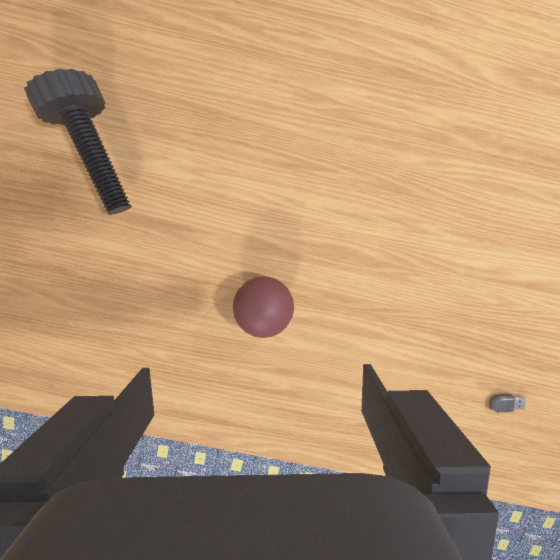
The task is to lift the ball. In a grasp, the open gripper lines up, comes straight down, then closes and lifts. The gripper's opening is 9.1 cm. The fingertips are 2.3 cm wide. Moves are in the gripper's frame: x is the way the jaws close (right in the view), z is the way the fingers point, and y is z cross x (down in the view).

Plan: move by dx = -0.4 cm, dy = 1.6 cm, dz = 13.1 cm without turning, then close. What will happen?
It's held firmly, and lifts cleanly.

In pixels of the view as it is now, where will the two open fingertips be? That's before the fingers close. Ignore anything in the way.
(209, 322) and (317, 321)

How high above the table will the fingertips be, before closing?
3.2 cm
